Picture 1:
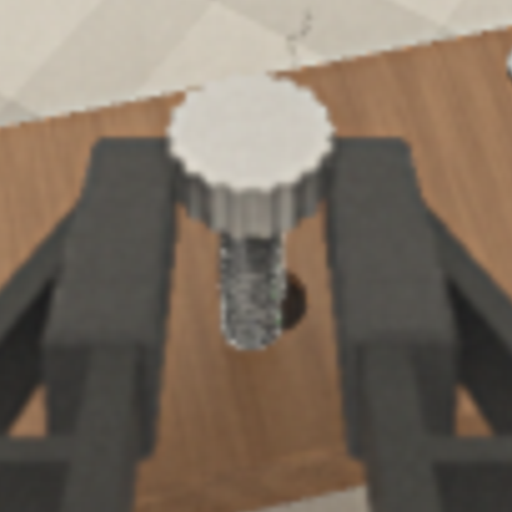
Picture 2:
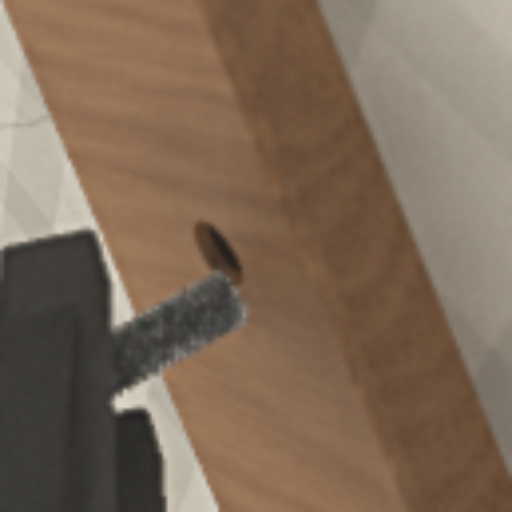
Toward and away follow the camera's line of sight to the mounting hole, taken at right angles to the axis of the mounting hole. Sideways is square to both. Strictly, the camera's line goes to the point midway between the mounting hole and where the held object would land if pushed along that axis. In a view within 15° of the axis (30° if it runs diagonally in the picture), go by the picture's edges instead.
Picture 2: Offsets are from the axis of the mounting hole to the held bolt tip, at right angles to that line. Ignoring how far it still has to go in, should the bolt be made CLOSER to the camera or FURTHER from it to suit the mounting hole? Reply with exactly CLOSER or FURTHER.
FURTHER
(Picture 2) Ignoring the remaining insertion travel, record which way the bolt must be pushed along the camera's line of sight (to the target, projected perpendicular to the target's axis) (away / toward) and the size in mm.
Away, 1.7 mm
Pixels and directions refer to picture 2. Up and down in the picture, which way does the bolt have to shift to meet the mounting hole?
Up
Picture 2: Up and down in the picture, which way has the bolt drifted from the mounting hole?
Down
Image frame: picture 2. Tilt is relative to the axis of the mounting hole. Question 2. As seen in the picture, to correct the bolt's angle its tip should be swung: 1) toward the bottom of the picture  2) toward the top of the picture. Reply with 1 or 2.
2
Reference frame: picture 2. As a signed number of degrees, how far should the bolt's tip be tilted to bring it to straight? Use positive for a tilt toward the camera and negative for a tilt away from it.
-7°
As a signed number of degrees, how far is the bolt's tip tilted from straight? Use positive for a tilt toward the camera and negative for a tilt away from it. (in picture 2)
+7°
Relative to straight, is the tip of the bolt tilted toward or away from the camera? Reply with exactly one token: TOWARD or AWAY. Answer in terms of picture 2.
TOWARD
